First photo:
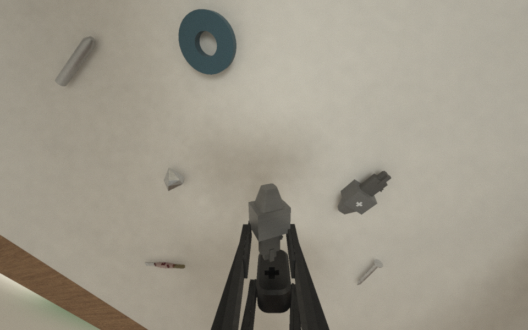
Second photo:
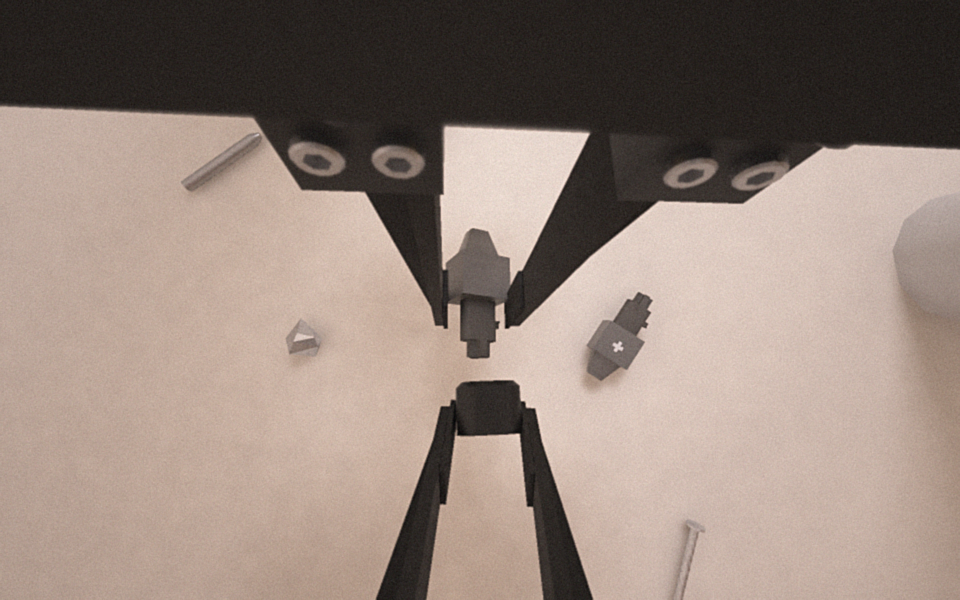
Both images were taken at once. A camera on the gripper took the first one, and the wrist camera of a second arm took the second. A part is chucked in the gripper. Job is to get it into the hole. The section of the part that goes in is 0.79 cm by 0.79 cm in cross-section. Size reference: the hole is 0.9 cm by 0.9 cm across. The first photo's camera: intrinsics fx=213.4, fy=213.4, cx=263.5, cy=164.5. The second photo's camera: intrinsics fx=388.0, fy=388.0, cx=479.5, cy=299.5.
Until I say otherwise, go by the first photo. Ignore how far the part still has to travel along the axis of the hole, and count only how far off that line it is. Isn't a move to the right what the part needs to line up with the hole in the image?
Yes
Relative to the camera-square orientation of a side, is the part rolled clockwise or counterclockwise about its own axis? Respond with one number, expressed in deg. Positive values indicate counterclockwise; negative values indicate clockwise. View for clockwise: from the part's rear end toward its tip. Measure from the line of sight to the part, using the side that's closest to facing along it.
24
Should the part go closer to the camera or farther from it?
Closer
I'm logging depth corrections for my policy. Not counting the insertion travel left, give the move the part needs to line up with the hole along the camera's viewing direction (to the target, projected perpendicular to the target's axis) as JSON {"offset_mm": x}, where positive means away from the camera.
{"offset_mm": -3.0}
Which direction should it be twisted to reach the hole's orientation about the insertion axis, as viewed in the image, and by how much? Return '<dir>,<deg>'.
clockwise,24
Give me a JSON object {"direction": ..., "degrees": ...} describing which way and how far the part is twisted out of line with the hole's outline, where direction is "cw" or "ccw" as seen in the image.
{"direction": "ccw", "degrees": 24}
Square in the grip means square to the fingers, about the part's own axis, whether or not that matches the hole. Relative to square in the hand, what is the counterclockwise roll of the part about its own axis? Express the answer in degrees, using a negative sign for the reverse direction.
23
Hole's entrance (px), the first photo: (271, 272)
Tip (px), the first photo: (269, 257)
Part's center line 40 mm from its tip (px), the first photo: (268, 199)
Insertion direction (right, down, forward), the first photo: [0.04, 0.94, 0.33]
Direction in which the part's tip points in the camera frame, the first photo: [0.02, 0.94, 0.34]
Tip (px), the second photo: (478, 357)
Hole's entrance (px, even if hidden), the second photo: (483, 383)
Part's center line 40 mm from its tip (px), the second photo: (477, 252)
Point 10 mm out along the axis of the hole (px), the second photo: (482, 353)
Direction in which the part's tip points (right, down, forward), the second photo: [0.01, 0.96, -0.27]
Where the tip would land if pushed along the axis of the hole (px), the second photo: (479, 384)
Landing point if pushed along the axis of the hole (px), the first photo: (270, 268)
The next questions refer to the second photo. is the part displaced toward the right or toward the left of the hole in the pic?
toward the left
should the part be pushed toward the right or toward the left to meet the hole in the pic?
toward the right
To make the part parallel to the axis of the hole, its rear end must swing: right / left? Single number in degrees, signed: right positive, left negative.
-2
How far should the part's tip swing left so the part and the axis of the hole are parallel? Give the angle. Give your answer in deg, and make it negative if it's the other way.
-2
